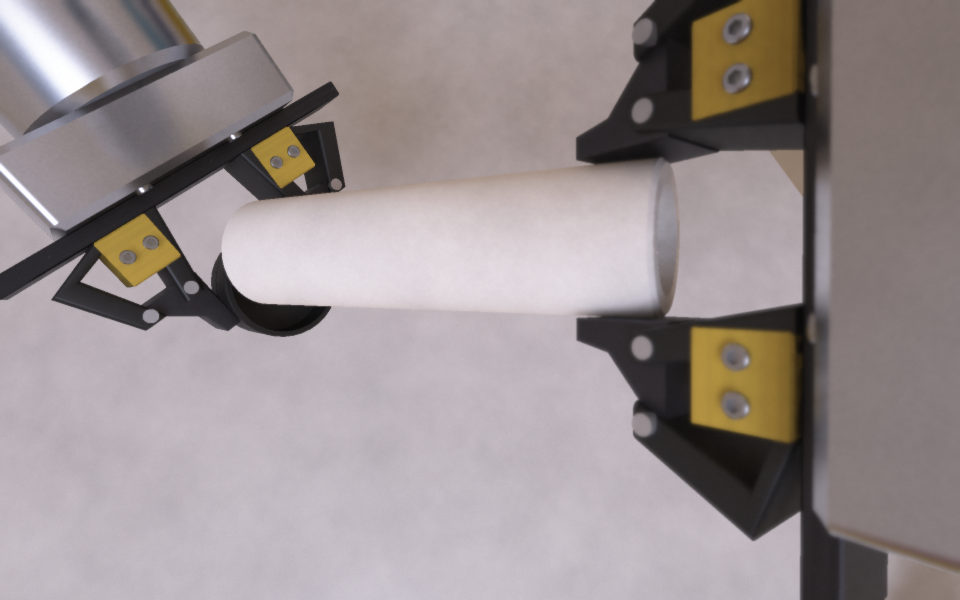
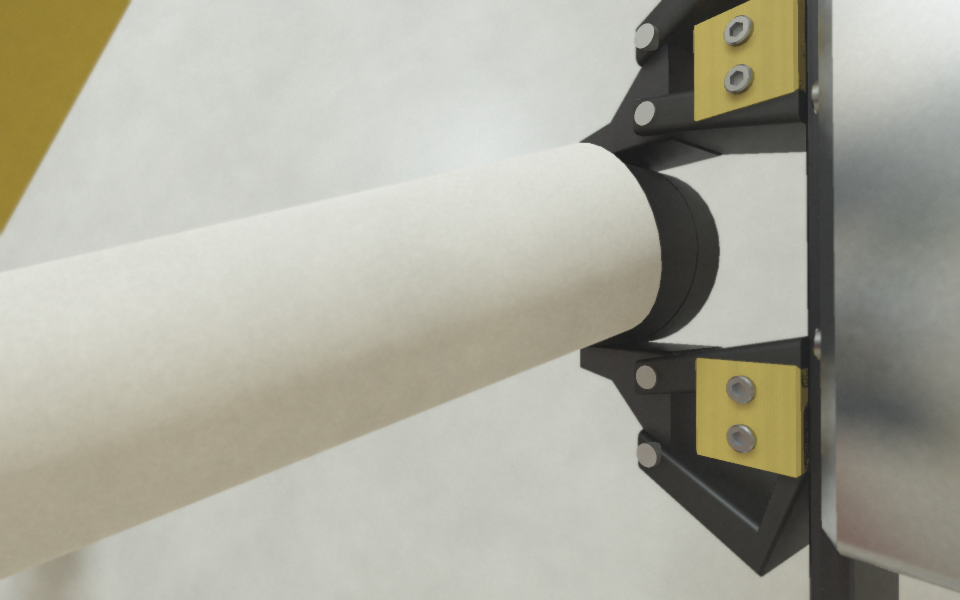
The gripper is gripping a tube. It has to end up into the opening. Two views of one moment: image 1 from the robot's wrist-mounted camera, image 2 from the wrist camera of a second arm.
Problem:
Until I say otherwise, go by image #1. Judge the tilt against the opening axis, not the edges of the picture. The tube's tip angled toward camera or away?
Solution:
toward

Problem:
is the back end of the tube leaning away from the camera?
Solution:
yes

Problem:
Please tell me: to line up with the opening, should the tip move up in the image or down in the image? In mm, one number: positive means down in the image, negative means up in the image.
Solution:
11.1

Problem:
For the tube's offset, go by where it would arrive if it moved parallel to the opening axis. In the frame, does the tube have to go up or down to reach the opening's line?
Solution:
It has to go down in the frame.

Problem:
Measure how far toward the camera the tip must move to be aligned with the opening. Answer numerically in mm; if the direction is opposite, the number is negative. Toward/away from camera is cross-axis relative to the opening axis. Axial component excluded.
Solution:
-6.9

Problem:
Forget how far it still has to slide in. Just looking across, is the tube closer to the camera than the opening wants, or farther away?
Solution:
closer

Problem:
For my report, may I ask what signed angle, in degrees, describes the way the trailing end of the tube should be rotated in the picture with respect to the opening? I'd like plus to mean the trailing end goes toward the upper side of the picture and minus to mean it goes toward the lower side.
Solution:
+4°

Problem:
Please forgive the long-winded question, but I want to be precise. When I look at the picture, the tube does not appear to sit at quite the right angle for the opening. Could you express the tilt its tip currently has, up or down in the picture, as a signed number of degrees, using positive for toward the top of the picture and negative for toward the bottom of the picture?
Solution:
+4°
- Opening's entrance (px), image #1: (285, 281)
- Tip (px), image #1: (268, 252)
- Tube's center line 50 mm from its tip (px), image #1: (381, 248)
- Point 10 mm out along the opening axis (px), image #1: (294, 281)
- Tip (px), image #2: (591, 241)
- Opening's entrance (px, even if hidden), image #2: (573, 252)
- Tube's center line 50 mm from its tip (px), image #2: (326, 322)
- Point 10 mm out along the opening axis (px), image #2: (540, 249)
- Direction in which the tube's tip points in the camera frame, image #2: [0.89, -0.29, 0.36]
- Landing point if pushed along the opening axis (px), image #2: (622, 244)
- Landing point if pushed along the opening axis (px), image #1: (260, 254)

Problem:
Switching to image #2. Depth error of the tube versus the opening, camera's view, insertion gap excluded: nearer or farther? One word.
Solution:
nearer

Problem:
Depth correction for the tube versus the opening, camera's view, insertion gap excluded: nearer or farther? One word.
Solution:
farther
